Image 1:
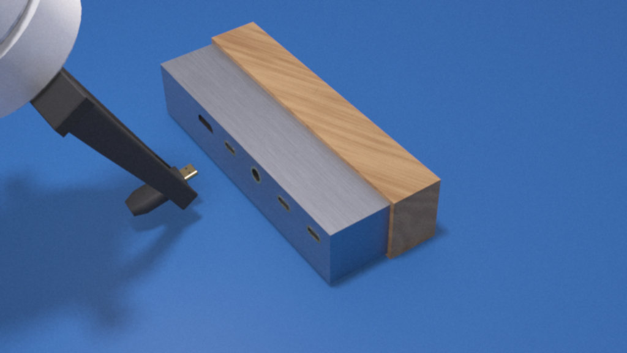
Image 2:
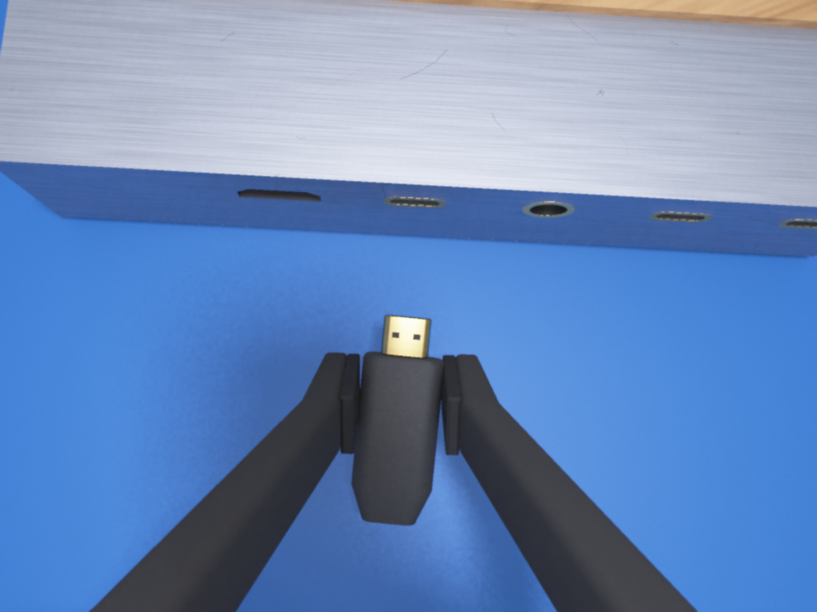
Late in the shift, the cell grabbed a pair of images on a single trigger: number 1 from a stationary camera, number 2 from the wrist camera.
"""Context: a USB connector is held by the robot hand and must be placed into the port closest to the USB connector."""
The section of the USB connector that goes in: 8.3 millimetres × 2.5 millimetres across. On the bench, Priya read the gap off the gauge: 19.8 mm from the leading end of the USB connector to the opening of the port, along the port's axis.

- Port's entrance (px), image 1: [229, 148]
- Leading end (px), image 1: [194, 168]
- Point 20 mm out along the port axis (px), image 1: [193, 164]
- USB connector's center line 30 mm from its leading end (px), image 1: [140, 202]
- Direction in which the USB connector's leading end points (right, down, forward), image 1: [0.82, -0.53, 0.22]
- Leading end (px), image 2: [408, 316]
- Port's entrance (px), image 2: [414, 202]
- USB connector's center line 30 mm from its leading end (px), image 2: [391, 485]
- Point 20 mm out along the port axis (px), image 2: [409, 314]
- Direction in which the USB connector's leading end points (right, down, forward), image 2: [0.10, -0.99, -0.05]
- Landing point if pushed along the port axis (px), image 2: [412, 207]
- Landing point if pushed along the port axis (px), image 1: [230, 152]
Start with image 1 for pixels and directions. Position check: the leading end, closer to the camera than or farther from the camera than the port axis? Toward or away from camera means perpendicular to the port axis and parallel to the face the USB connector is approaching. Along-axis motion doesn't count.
Farther
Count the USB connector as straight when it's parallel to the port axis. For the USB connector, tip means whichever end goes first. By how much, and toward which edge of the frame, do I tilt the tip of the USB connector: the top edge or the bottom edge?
8° toward the bottom edge
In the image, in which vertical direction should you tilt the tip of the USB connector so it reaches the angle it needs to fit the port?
Down
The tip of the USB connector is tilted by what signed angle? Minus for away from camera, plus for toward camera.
+11°
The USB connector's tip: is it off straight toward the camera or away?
Toward, by 11°.
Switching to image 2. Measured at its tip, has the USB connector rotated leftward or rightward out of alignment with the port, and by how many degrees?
Rightward, 3°
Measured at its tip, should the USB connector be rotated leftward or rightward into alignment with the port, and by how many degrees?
Leftward, 3°
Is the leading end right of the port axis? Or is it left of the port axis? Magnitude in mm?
Left, 0.3 mm
